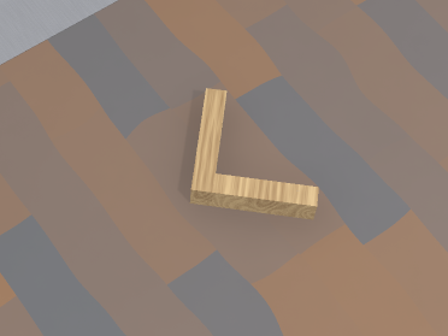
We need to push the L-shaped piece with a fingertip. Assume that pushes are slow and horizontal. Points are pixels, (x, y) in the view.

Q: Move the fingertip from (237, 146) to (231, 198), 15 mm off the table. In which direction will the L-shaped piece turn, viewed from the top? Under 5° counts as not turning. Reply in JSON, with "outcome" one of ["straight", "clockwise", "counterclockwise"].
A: {"outcome": "straight"}
